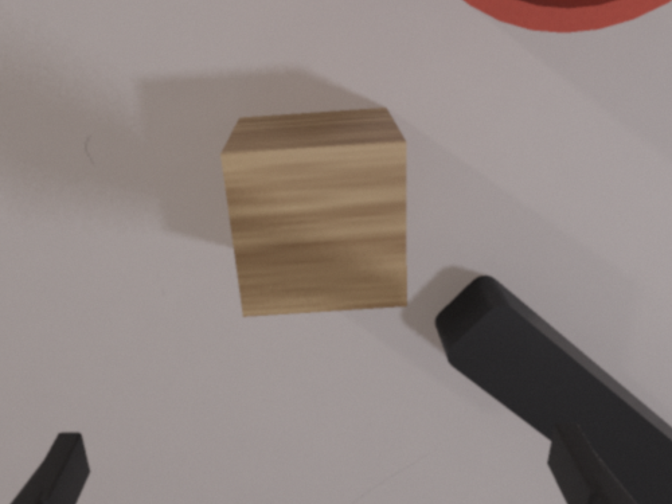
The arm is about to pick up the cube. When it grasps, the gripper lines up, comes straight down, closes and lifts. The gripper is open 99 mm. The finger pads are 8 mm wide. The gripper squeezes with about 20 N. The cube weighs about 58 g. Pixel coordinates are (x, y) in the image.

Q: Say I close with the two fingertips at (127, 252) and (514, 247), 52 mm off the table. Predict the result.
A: The fingers miss it, and close on air.
